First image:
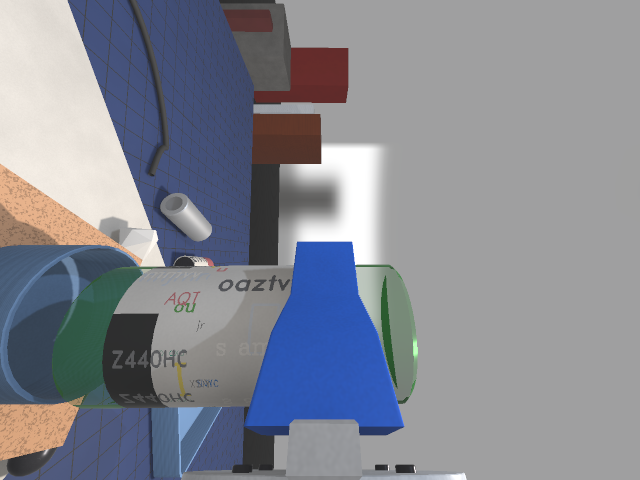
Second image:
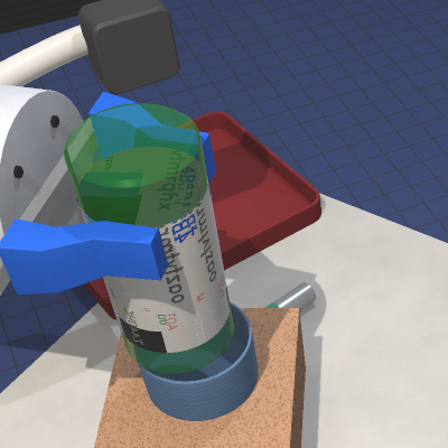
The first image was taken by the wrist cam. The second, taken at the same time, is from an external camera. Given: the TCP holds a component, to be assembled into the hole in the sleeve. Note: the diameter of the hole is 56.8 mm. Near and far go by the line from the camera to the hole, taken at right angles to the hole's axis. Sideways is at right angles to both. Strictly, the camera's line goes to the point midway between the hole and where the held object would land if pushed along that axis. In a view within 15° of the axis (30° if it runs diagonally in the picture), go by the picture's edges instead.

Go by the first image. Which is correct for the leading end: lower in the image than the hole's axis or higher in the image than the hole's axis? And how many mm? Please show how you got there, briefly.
Leading end at (117, 330), hole at (96, 316)
Gap along the axis ≈ 7.4 mm
Pushed straight in, it lands at (99, 330)
Its miss has a component of 14.4 px down in the image
Scale that way ≈ 2.68 px/mm
Offset = 14.4 / 2.68 = 5.4 mm
Answer: 5.4 mm lower

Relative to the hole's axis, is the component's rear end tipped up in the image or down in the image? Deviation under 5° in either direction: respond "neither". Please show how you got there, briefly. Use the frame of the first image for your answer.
Leading end at (117, 330)
50 mm back along its center line: (237, 329)
If it were straight, that would be at (237, 331)
The difference has a component of 1.7 px up in the image
At about 2.58 px/mm, that's 1.7 / 2.58 = 0.7 mm
Its rear end leans asin(0.7 / 50) = 1° that way, so its leading end points down in the image
Answer: neither

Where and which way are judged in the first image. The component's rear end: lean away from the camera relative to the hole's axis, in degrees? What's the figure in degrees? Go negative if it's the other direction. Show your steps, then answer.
If it were straight, the component would be seen about 52° from end-on
It's seen about 52° from end-on
Its rear end leans 52 - 52 = 0°
Answer: 0

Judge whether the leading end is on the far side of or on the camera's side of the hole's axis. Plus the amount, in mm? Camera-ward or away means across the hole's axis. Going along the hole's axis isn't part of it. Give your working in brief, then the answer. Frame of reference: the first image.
The first image: leading end at (117, 330), hole at (96, 316)
The second image: leading end at (180, 334), hole at (192, 337)
Let g be the gap along the axis, d the offset away from the first image's camera, and s the offset downward in the first image
s ≈ 5.4 mm
In the first image it looks 7.7 mm out along the axis: 0.75 g + 0.66 d - 0.02 s = 7.7
In the second image it looks 2.9 mm out along the axis: 0.68 g - 0.73 d + 0.08 s = 2.9
Solving: g = 7.4 mm, d = 3.5 mm
Answer: 3.5 mm to the far side

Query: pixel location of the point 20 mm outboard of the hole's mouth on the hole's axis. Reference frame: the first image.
(145, 317)

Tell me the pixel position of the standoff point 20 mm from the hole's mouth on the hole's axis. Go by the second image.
(186, 310)

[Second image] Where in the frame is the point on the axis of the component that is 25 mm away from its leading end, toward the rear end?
(171, 299)

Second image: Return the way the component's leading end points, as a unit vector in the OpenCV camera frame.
[-0.01, 0.63, 0.78]

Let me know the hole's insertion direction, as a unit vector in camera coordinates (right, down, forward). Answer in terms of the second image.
[0.00, 0.63, 0.78]

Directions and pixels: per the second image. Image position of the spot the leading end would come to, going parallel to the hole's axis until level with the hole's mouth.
(182, 343)

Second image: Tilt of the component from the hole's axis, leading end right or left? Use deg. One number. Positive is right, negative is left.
-1
